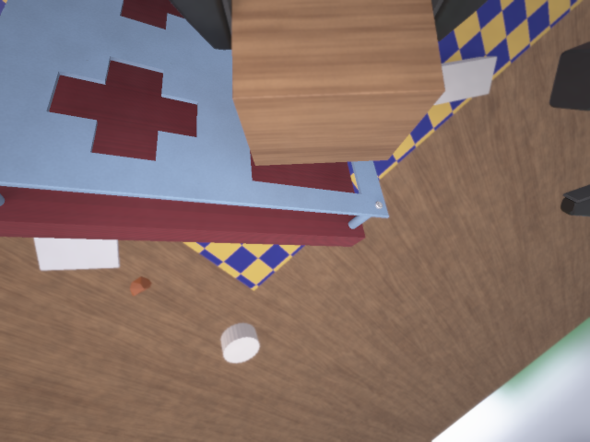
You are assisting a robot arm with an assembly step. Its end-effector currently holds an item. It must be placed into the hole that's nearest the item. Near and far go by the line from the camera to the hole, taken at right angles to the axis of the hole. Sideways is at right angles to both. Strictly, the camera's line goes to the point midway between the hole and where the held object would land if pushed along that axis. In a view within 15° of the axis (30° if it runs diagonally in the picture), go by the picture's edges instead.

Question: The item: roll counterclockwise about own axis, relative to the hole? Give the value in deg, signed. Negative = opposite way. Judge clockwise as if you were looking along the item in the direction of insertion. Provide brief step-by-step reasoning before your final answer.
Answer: Across its leading end, its midline runs from [253, 105] to [380, 100]
Matched to the hole, that would run from [254, 106] to [380, 99]
So it's rolled about 2° clockwise
Answer: -2
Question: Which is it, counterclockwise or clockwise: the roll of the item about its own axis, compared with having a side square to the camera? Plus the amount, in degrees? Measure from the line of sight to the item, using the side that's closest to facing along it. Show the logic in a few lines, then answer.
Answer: Across its leading end, its midline runs from [253, 105] to [380, 100]
Square to the camera, that would run from [254, 94] to [380, 111]
So it's rolled about 11° counterclockwise
Answer: counterclockwise, 11 degrees
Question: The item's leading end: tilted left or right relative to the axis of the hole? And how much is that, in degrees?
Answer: right, 13 degrees
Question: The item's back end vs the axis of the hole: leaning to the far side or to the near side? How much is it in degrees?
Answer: near side, 26 degrees
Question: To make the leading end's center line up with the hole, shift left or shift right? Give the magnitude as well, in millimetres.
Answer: right, 3.3 mm
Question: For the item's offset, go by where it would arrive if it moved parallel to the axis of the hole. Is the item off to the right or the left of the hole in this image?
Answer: The left
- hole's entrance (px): [303, 139]
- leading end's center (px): [317, 102]
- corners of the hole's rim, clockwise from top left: [244, 85], [340, 110], [361, 194], [252, 180]
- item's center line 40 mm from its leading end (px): [329, 21]
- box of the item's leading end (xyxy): [252, 45, 387, 165]
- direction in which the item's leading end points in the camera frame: [-0.01, 0.18, 0.98]
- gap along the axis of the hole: 21.1 mm
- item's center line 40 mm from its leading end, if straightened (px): [377, 5]
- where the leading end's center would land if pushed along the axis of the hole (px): [297, 135]
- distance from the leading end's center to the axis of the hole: 3.3 mm
